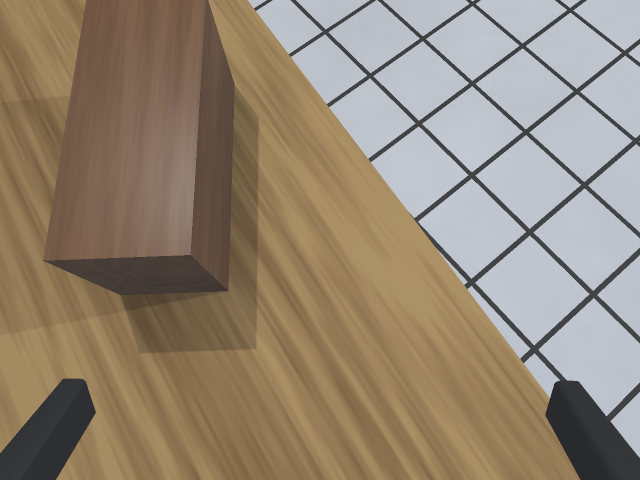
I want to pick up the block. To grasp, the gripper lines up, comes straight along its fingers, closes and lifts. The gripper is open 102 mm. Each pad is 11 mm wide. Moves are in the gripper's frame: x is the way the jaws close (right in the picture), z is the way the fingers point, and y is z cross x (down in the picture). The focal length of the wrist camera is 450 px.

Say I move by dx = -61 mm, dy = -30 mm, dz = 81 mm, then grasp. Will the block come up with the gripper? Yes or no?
Yes
